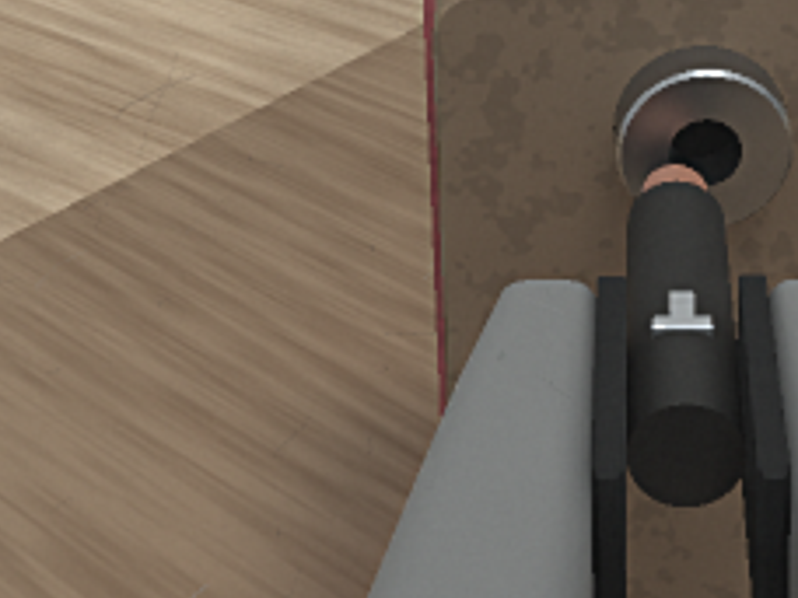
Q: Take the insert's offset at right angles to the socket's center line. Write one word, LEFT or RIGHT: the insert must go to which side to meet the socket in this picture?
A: RIGHT
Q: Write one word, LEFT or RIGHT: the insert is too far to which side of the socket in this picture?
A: LEFT
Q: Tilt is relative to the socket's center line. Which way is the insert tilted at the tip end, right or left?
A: Right
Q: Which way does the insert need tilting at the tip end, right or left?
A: Left
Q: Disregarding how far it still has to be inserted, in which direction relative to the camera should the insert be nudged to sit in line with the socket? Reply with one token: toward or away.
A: toward
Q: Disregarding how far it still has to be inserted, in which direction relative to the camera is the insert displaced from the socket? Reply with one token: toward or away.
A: away
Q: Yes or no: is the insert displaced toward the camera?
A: No
